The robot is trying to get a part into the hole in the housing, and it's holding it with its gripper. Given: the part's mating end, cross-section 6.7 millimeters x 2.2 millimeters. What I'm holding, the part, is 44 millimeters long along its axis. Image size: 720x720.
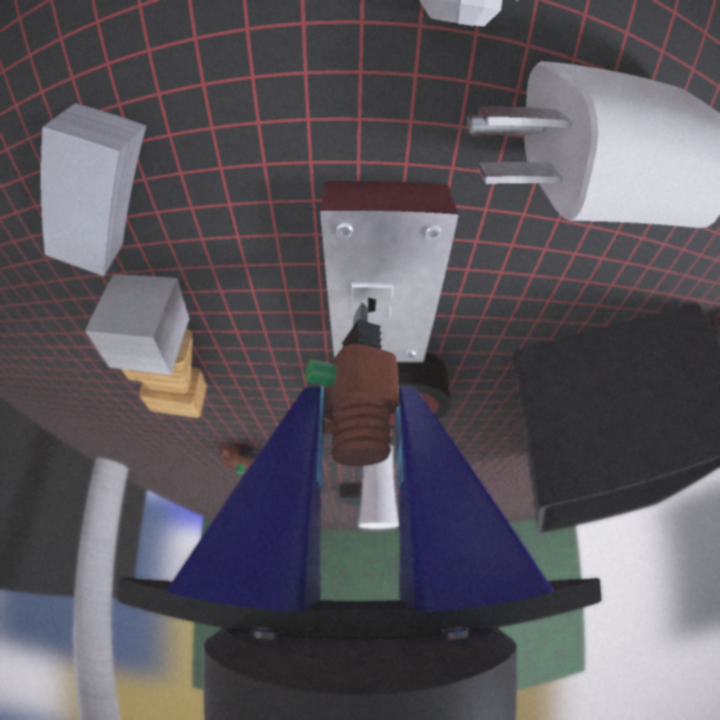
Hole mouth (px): [371, 305]
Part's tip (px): [360, 307]
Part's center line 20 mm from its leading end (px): [360, 367]
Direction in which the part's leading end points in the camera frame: [0.00, -0.84, 0.54]
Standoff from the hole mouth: 3 mm
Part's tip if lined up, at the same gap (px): [371, 312]
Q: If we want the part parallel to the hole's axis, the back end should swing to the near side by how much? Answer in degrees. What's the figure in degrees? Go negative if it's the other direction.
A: 0.3
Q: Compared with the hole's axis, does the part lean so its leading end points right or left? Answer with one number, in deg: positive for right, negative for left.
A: -0.5
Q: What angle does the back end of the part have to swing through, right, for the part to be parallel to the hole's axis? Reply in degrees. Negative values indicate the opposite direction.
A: -0.5
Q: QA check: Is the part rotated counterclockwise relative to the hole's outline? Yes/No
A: No
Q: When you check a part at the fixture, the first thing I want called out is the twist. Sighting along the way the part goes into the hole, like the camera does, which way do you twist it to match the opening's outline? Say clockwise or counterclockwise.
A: counterclockwise
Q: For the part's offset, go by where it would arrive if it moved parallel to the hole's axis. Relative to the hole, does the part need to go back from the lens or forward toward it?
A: Back from the lens, 2 mm.
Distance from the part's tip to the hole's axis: 4 mm
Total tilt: 0.6 degrees
